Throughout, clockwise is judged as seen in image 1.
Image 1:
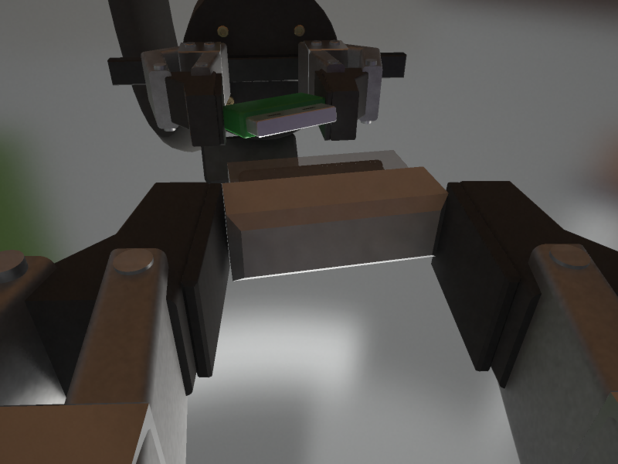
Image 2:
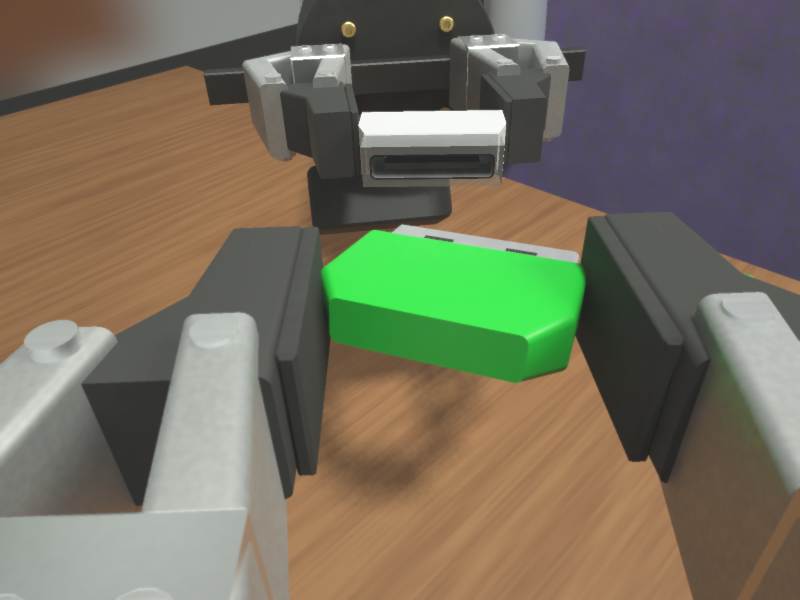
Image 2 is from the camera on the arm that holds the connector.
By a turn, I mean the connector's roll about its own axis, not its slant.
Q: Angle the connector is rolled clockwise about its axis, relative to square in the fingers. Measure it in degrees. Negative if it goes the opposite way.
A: -4

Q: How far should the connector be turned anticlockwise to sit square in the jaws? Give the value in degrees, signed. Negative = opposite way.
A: -4
